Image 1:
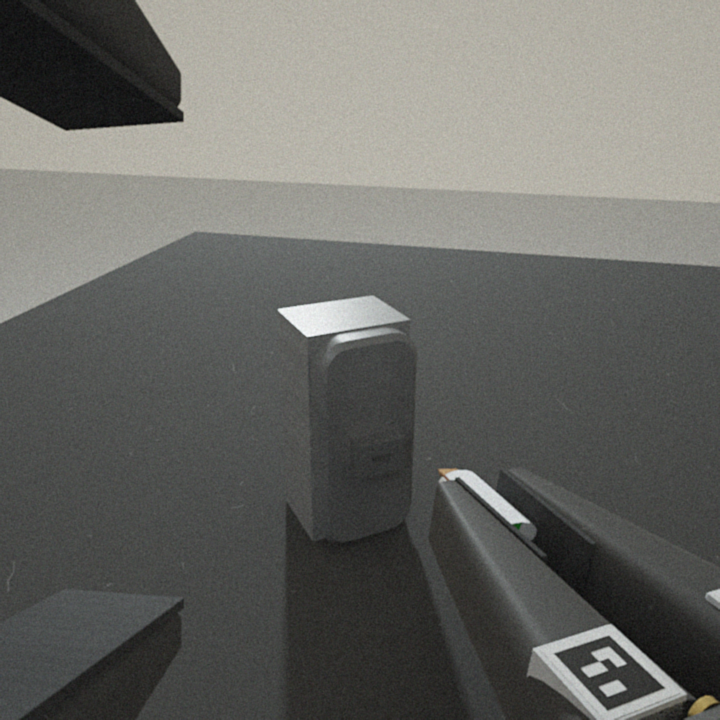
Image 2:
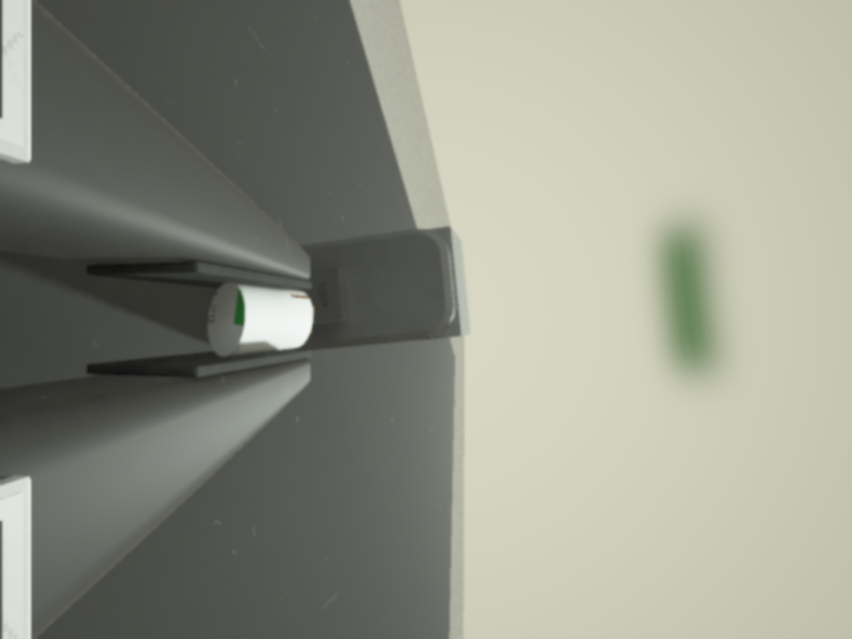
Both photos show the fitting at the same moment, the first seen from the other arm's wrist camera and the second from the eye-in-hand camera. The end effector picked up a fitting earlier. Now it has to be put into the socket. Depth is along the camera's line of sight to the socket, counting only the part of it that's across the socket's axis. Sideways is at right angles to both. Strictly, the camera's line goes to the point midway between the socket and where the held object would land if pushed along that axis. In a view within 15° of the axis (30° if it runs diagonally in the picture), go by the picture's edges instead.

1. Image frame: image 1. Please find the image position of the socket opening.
(382, 458)
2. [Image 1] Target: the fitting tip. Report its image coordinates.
(446, 471)
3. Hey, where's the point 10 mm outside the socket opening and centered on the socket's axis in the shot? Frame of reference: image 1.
(398, 475)
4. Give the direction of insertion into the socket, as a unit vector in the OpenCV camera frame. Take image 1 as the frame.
[-0.43, -0.36, 0.83]
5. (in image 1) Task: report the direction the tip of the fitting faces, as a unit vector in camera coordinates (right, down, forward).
[-0.43, -0.36, 0.83]
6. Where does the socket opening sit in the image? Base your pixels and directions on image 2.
(322, 294)
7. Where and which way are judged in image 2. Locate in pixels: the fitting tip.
(308, 319)
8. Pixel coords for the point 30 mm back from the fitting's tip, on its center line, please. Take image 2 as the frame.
(227, 319)
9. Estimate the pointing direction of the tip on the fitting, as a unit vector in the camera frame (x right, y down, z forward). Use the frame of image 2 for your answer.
[0.20, 0.00, 0.98]
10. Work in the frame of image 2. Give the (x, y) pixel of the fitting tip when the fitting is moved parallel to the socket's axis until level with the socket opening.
(345, 319)
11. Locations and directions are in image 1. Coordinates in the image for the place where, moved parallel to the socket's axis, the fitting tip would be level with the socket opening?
(405, 434)
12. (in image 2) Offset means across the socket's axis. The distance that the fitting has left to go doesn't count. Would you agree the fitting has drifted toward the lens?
Yes
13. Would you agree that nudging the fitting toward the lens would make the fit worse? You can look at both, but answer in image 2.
Yes
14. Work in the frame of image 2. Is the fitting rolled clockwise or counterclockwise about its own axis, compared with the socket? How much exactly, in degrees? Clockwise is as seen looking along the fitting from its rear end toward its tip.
clockwise, 14 degrees
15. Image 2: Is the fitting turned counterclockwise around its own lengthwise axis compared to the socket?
no
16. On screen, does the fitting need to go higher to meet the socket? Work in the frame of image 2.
Yes
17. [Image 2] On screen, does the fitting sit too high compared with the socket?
No
